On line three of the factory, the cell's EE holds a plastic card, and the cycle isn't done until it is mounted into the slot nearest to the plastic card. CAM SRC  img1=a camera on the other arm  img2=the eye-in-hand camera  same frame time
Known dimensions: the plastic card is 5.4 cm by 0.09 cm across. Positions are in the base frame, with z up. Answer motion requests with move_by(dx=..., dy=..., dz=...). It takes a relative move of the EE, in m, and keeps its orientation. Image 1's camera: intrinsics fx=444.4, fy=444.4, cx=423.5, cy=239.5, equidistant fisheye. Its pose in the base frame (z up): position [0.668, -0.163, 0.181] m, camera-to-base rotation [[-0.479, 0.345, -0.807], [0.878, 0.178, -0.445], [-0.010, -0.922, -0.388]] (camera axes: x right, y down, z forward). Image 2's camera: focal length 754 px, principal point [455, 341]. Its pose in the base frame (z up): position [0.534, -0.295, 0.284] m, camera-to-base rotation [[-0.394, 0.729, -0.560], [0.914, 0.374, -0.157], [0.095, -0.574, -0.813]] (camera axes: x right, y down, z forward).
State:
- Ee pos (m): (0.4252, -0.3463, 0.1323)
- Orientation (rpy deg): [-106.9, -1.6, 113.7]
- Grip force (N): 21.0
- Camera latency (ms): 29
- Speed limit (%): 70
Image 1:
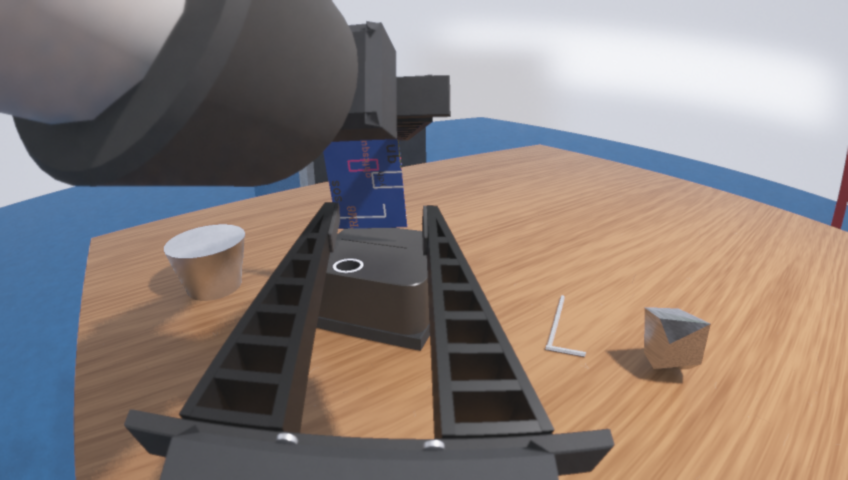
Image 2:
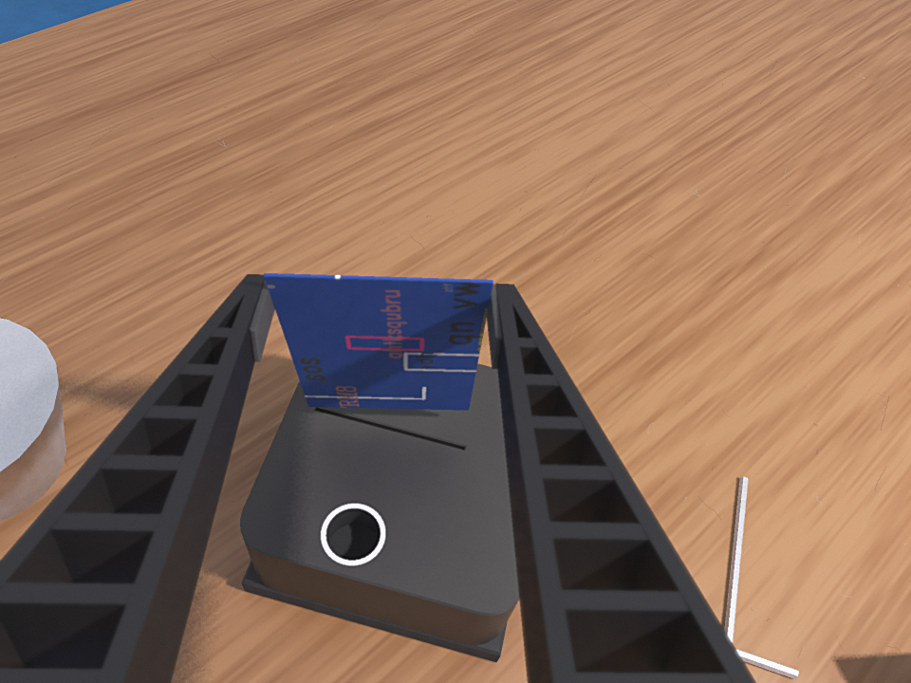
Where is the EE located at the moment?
(0.4252, -0.3463, 0.1323)
